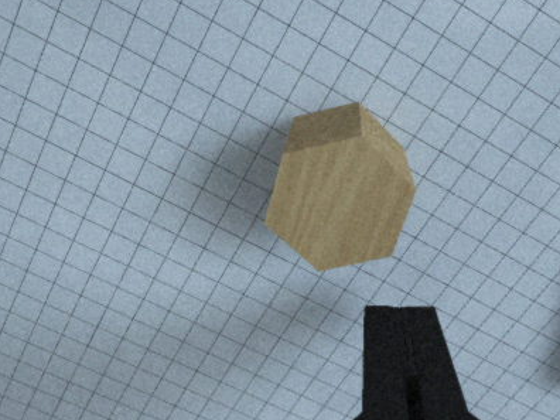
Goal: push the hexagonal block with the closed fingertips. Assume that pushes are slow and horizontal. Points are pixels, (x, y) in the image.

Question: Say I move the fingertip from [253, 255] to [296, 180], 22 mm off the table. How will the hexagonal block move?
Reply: It slides, and turns clockwise by about 35° (seen from above).
